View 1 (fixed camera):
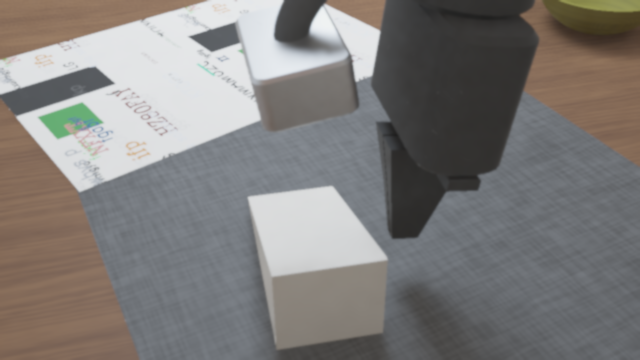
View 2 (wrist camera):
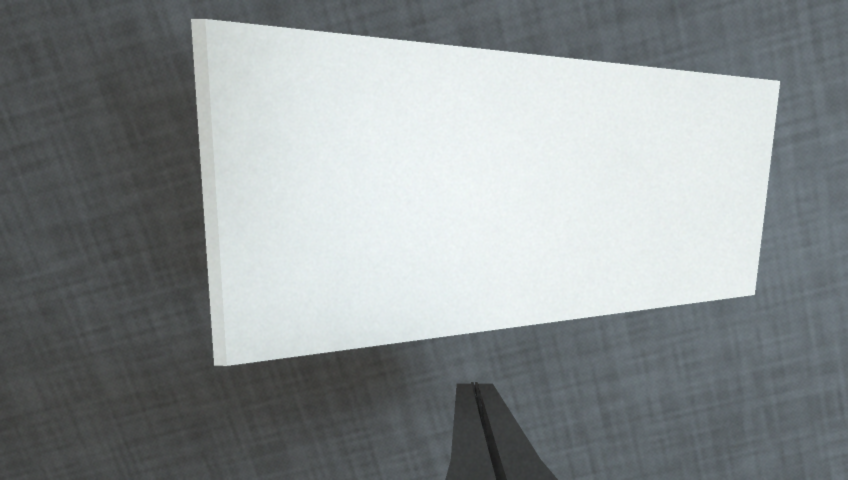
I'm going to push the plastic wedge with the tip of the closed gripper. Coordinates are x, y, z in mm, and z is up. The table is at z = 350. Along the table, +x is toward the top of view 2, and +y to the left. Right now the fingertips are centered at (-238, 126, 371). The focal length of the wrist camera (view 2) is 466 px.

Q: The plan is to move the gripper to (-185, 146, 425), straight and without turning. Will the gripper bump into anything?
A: No.

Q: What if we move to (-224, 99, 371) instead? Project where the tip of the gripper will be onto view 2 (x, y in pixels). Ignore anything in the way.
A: (597, 349)

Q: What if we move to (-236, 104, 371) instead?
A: (572, 400)

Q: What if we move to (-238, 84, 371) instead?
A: (663, 409)
